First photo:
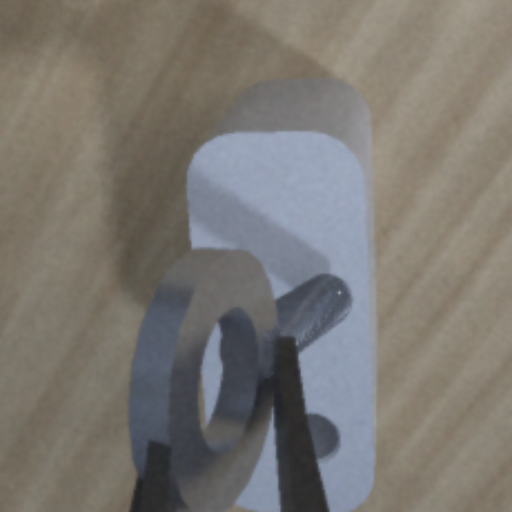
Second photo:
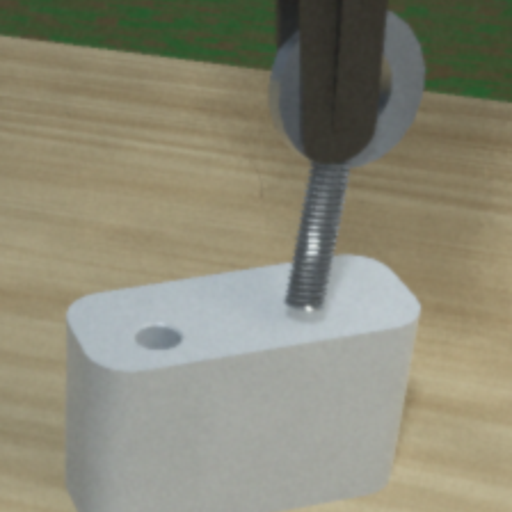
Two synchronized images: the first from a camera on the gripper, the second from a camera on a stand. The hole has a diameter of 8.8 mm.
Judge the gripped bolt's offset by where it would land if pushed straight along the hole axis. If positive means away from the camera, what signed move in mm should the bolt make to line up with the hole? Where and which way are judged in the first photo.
+28 mm
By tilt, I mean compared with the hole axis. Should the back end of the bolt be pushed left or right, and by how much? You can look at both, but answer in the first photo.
Right, 16°
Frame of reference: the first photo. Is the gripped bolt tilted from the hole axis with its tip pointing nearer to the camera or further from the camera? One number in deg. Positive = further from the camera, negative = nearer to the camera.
+10
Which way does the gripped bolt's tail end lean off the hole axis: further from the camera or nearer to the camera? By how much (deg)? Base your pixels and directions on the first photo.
nearer, 10 deg
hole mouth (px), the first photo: [311, 438]
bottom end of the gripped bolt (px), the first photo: [329, 297]
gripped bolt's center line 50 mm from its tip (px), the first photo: [176, 400]
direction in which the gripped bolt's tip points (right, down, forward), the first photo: [0.43, -0.05, 0.90]
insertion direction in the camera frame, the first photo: [0.18, -0.26, 0.95]
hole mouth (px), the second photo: [157, 335]
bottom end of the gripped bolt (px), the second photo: [303, 306]
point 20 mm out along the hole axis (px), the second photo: [162, 245]
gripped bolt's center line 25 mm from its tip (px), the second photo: [328, 176]
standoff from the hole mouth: 4 mm
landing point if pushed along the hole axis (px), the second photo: [301, 325]
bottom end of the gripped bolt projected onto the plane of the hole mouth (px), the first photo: [330, 286]
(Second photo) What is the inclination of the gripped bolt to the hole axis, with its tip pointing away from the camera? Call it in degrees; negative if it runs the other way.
-18
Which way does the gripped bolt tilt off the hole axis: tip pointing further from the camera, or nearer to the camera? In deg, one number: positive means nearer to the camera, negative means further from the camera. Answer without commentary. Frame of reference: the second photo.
+18
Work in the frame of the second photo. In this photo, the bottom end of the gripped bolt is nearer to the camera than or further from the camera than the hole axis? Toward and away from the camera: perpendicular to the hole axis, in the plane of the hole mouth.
further
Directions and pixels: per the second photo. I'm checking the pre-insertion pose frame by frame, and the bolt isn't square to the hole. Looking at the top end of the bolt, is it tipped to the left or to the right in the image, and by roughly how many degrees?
To the right, about 5°
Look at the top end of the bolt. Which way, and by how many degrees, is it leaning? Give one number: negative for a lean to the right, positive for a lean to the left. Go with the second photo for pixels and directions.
-5°
